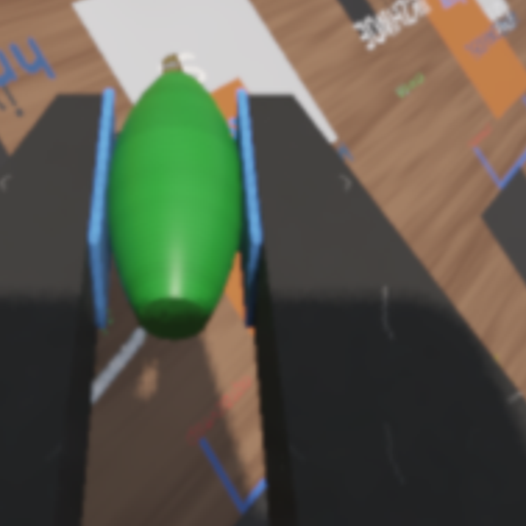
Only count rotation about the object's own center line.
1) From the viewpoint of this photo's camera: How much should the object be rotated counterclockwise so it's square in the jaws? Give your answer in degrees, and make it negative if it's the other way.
-18.5
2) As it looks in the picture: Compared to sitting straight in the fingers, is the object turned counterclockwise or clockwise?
Counterclockwise
